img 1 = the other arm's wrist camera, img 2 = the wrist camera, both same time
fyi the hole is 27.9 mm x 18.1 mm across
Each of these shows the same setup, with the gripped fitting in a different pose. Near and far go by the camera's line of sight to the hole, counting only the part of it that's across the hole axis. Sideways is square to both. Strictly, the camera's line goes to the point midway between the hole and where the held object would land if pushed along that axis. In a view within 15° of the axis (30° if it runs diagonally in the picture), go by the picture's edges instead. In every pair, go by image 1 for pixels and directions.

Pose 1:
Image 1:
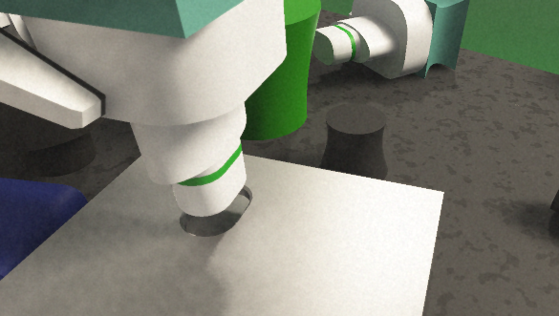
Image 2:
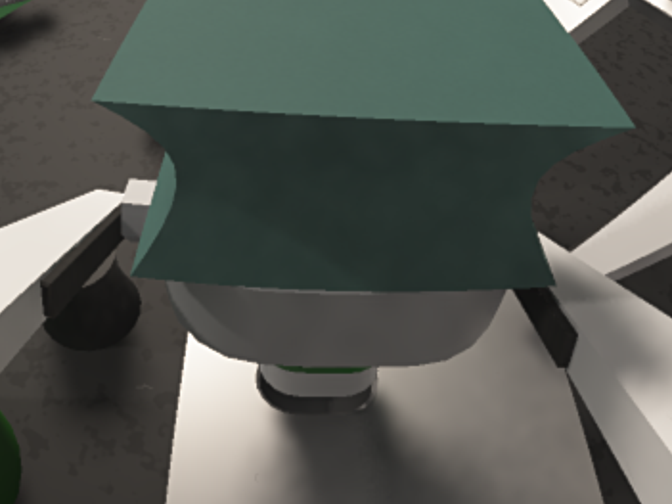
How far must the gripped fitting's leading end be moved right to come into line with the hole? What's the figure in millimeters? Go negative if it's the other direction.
0
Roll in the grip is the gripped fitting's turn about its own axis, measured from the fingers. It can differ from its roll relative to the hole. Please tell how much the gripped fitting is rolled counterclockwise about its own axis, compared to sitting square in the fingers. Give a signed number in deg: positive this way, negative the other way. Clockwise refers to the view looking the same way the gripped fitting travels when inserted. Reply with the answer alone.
4
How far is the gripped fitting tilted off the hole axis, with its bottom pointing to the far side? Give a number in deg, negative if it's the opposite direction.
0
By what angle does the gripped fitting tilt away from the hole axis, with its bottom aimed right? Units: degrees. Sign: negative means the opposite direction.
0
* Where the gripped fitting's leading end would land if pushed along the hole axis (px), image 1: (217, 207)
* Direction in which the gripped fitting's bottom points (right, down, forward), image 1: [-0.03, 0.72, 0.69]
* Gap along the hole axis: 7 mm

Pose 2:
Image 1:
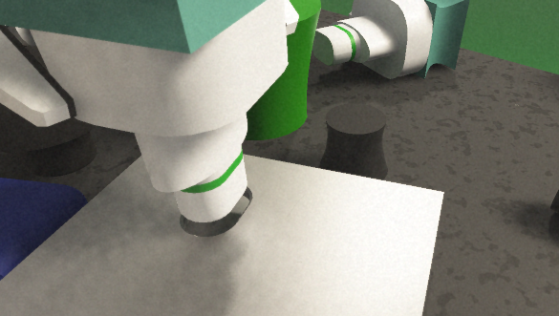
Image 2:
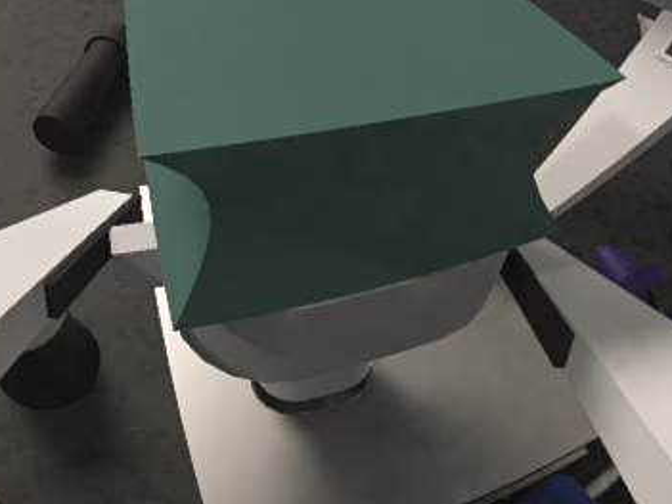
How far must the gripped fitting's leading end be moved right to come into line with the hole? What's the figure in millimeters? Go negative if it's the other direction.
0
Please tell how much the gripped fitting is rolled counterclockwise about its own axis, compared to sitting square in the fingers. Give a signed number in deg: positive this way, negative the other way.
23
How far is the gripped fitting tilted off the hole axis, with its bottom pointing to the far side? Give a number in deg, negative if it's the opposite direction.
0
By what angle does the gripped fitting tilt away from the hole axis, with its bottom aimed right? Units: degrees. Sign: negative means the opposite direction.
0
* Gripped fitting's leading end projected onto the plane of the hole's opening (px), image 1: (217, 207)
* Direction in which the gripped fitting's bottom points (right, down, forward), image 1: [-0.03, 0.72, 0.69]
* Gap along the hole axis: 5 mm

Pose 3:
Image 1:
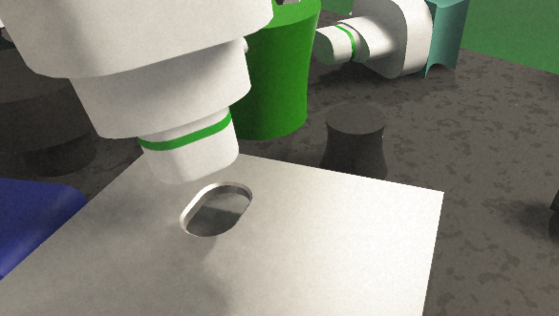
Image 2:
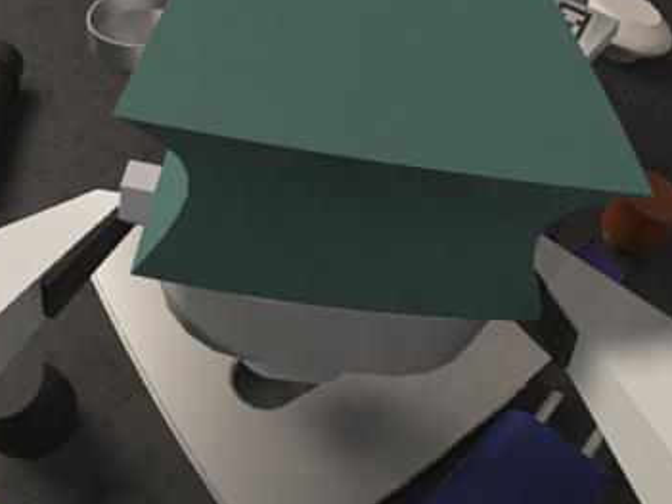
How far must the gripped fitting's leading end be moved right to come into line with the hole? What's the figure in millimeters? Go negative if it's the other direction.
3
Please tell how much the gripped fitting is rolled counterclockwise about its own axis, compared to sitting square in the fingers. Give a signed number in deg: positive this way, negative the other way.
2
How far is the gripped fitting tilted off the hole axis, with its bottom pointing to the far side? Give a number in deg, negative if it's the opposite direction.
0
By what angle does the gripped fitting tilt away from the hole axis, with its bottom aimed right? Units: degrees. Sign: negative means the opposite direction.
4
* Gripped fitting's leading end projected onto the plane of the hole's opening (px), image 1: (208, 205)
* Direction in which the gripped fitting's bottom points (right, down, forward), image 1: [0.03, 0.70, 0.71]
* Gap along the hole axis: 18 mm

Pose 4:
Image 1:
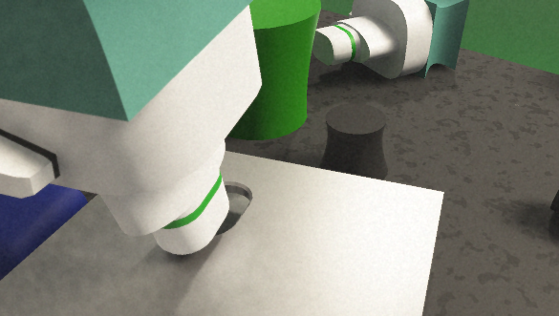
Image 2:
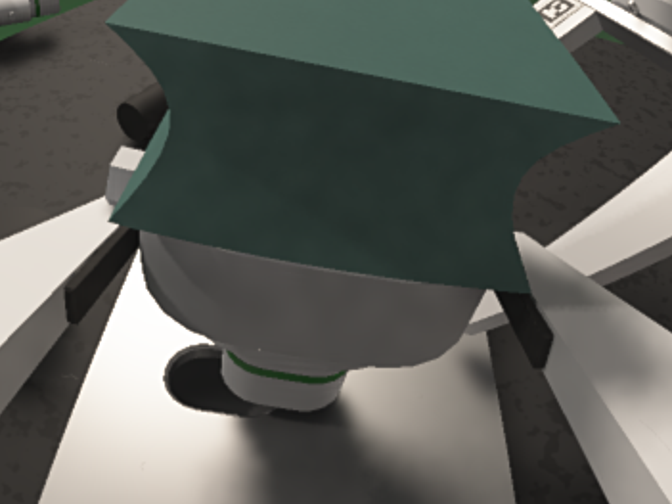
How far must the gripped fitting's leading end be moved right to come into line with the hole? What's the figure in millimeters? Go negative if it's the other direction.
8
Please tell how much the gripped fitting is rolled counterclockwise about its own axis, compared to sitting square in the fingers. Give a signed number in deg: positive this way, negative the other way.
0
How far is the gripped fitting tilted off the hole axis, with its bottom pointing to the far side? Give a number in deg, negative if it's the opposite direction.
5
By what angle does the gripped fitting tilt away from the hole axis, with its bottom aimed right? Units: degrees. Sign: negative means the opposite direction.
4
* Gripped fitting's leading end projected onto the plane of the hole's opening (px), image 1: (197, 232)
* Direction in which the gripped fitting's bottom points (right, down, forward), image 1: [0.00, 0.65, 0.76]
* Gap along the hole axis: 4 mm

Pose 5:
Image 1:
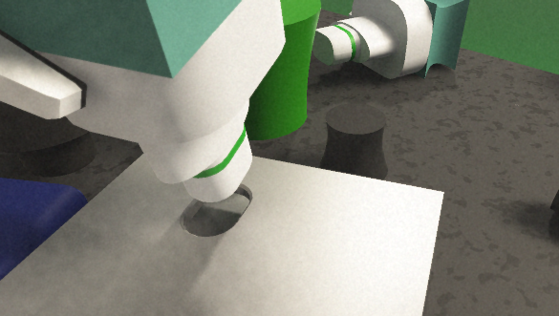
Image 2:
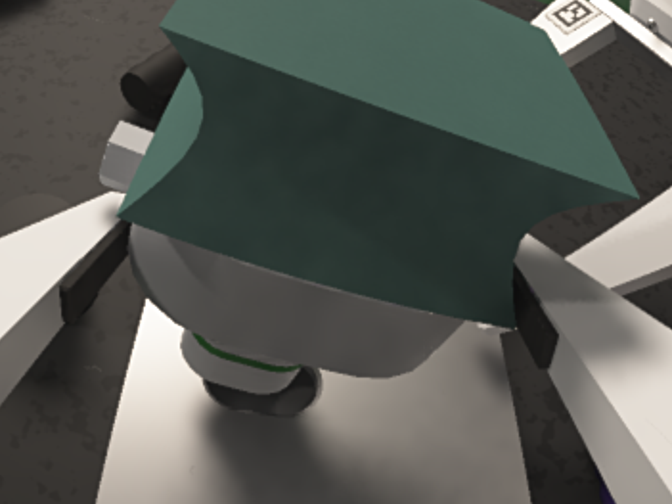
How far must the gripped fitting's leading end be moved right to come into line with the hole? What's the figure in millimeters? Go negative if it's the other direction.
-4
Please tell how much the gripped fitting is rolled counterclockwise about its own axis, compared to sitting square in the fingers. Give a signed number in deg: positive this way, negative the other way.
0
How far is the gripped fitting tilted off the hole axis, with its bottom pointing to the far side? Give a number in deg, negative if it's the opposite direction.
10
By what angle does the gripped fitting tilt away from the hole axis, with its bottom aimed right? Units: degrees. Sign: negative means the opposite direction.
6
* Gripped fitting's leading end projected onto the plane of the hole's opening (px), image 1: (225, 195)
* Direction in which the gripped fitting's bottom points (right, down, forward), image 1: [0.01, 0.57, 0.82]
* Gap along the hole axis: 10 mm
